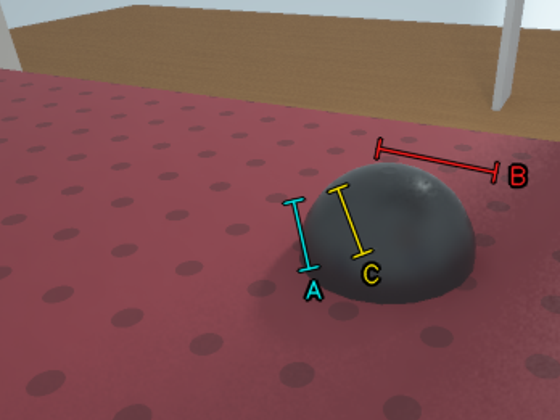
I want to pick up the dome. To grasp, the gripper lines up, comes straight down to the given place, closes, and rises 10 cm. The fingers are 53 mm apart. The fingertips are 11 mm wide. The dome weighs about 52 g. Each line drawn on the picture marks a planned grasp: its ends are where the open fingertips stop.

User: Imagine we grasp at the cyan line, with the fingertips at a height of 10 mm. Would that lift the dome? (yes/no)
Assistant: no
